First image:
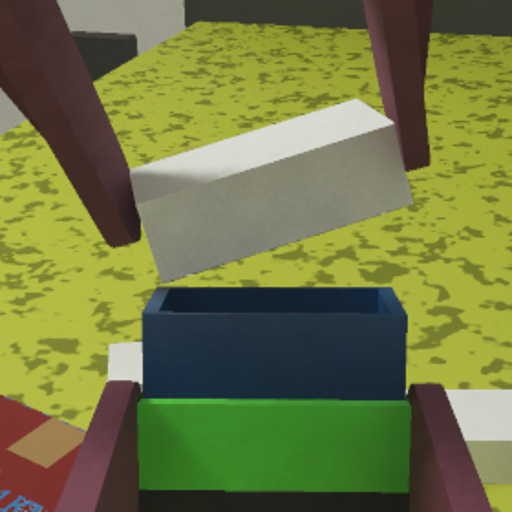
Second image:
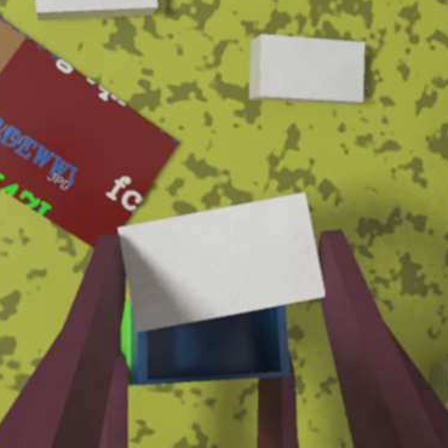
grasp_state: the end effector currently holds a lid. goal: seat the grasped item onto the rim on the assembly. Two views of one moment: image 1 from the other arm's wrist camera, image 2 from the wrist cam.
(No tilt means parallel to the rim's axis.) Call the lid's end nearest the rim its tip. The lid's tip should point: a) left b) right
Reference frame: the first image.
a
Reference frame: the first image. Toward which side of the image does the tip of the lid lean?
Right
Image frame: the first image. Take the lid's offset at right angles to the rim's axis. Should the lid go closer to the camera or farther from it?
Closer
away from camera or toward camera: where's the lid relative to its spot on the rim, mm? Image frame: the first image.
away from camera, 20.1 mm
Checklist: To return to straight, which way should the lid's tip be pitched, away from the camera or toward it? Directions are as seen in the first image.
The tip should be pitched 11° toward the camera.
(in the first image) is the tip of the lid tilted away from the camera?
yes
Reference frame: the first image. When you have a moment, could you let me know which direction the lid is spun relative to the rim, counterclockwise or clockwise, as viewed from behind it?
Counterclockwise
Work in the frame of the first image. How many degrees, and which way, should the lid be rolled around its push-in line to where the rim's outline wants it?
9° clockwise.
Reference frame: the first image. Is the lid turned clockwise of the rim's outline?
No.
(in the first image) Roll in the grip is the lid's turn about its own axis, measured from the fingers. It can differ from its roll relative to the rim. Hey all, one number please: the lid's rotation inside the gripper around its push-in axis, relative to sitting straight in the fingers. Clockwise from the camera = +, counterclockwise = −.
-9°
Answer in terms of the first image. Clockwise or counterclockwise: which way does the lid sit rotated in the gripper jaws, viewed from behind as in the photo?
Counterclockwise
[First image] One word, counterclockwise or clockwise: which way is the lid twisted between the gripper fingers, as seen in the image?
counterclockwise
